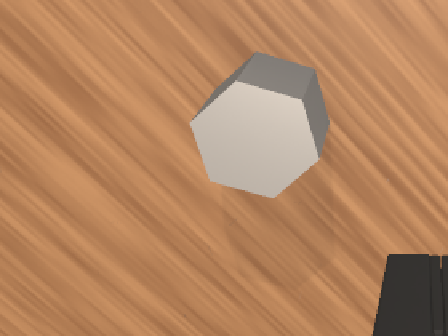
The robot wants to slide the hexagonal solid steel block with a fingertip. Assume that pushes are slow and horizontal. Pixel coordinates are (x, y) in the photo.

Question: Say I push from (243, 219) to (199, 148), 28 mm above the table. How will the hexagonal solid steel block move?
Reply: It slides, and turns clockwise by about 30° (seen from above).
